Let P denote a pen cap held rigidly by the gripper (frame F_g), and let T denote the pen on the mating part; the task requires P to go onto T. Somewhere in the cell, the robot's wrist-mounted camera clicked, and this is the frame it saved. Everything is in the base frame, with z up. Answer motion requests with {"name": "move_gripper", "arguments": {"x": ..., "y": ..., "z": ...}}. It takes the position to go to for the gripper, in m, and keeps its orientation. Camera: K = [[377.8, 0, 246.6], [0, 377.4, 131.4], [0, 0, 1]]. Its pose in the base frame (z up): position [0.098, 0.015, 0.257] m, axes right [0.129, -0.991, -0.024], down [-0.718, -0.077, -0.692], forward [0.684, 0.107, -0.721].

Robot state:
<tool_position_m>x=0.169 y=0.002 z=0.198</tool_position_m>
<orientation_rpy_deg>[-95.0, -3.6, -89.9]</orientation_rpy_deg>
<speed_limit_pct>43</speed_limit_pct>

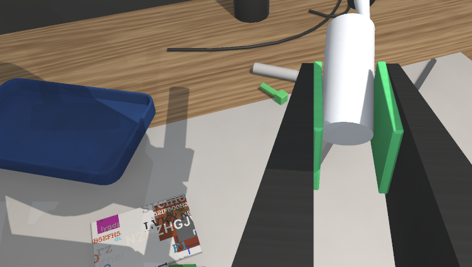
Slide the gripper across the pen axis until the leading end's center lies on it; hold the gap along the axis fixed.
{"name": "move_gripper", "arguments": {"x": 0.169, "y": -0.002, "z": 0.198}}
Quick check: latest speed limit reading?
43%
